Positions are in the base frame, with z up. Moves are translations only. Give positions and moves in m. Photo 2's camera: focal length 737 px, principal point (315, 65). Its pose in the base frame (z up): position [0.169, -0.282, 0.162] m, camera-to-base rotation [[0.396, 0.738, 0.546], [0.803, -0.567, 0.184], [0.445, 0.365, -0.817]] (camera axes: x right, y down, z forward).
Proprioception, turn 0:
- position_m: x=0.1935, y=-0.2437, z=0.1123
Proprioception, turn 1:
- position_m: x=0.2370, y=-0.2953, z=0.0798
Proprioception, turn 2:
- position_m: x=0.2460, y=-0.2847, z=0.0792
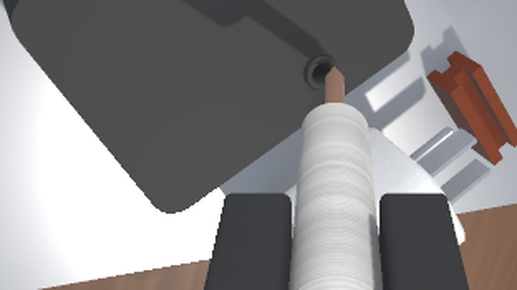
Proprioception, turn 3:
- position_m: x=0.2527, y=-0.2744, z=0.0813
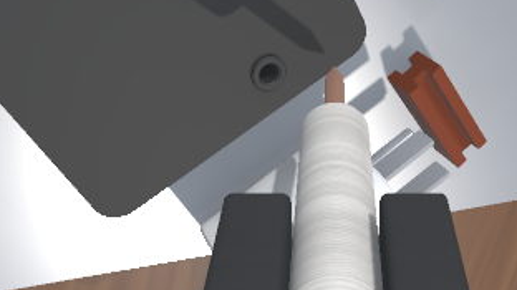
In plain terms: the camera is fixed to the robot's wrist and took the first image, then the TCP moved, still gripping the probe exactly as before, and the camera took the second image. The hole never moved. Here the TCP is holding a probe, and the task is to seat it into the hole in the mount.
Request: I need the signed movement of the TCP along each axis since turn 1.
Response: x=0.0157, y=0.0209, z=0.0015
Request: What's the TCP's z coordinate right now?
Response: 0.0813 m
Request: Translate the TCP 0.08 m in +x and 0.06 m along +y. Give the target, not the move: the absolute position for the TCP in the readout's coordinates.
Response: x=0.3327, y=-0.2144, z=0.0813
